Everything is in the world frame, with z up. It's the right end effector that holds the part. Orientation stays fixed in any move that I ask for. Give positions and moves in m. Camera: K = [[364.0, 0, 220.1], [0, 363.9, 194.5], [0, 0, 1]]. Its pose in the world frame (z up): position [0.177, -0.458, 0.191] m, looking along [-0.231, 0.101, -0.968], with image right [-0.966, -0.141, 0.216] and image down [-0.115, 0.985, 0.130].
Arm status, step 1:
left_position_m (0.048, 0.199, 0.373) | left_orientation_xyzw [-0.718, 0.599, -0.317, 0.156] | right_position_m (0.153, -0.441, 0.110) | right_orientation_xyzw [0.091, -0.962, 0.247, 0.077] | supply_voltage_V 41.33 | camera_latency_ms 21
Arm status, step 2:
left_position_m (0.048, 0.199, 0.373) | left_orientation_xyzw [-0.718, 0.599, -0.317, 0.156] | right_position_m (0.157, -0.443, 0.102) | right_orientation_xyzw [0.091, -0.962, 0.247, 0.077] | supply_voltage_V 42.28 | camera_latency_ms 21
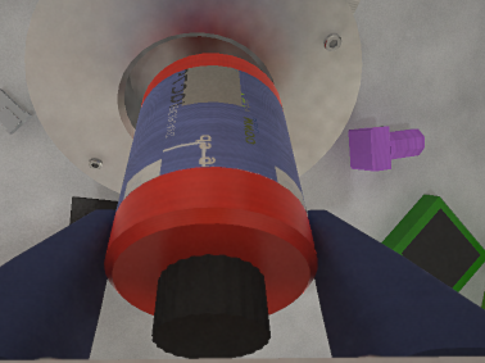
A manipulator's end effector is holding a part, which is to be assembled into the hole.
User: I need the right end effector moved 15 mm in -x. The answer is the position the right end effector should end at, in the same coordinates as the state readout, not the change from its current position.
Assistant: (0.142, -0.443, 0.102)
